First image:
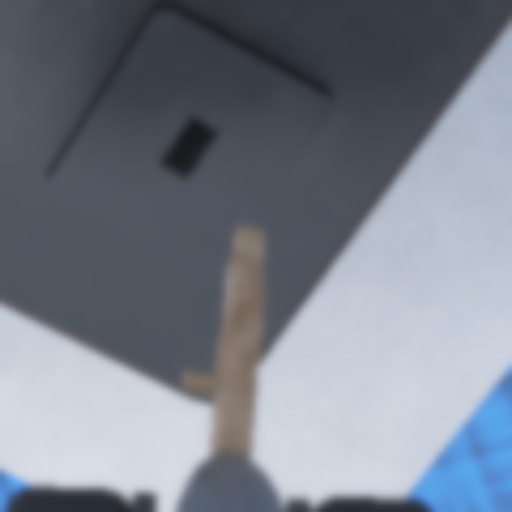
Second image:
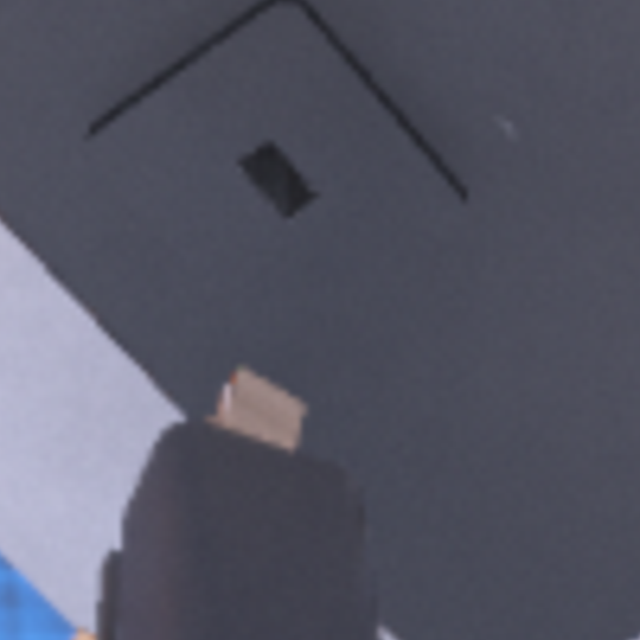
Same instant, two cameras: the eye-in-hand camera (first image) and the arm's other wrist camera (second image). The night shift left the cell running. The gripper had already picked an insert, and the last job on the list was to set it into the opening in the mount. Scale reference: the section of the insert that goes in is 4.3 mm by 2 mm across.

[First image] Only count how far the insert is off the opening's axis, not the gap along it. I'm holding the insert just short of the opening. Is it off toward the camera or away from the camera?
It's off toward the camera.

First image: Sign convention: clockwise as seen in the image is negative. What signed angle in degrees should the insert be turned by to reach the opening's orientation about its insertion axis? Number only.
-21.4

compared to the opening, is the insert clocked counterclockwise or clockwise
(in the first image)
counterclockwise

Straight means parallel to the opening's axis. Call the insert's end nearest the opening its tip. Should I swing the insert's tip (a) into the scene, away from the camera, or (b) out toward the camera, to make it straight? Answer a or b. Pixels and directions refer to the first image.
a

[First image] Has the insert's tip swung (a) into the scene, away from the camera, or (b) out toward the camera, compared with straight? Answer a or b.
b

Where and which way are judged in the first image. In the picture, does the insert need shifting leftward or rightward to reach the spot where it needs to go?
It needs shifting leftward.

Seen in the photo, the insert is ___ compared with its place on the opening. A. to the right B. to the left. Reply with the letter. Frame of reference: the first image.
A

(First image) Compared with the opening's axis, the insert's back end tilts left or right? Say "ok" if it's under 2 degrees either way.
left

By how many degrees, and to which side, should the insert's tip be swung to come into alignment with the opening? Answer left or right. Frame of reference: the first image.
4.2 degrees, left

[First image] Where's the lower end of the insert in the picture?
[246, 250]

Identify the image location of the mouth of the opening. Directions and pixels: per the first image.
[189, 148]

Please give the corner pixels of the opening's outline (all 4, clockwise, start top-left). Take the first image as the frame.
[191, 116], [219, 131], [187, 180], [158, 164]

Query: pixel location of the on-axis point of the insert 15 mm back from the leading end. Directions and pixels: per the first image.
[235, 382]

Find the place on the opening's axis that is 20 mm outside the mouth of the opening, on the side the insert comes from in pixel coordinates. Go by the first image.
[190, 282]

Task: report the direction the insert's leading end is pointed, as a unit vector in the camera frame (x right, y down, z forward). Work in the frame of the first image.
[0.06, -0.71, 0.71]

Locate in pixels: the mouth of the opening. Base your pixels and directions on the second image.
[277, 180]

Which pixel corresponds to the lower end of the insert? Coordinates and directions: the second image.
[263, 397]

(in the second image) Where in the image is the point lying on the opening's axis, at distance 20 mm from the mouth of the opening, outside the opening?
[266, 356]

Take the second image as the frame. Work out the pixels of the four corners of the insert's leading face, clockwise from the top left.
[240, 365], [304, 403], [287, 429], [222, 392]

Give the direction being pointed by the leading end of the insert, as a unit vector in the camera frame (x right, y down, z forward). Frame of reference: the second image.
[0.14, -0.54, 0.83]

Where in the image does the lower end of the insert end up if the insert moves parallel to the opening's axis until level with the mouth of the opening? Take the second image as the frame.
[273, 241]

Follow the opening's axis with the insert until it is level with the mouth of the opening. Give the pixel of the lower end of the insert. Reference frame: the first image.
[241, 133]
